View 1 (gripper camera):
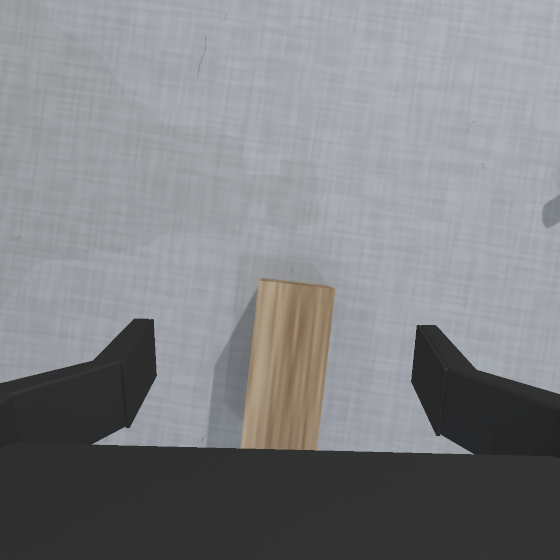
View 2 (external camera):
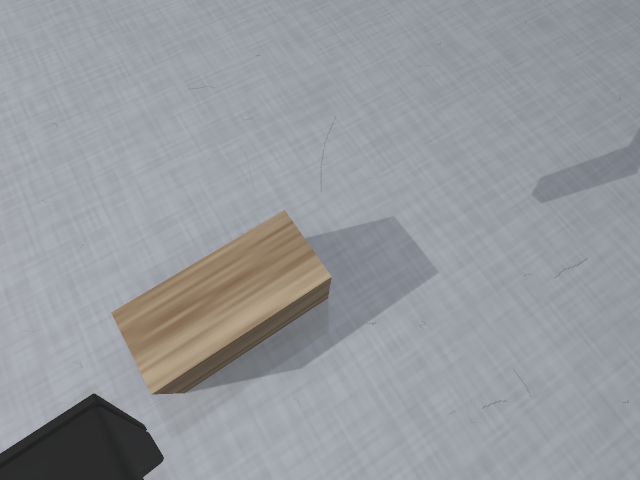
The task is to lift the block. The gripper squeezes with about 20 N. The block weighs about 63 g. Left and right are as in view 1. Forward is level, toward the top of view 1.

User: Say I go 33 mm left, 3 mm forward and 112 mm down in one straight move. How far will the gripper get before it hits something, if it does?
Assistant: About 96 mm
